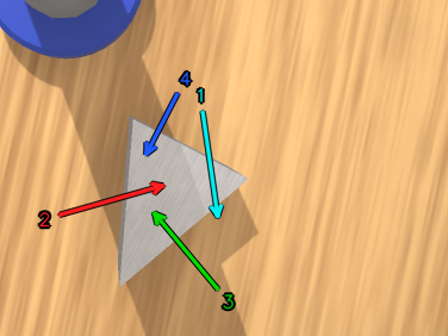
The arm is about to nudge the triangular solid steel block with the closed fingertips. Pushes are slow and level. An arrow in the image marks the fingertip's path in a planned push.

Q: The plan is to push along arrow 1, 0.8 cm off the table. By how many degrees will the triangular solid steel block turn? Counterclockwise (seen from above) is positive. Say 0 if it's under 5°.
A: -44
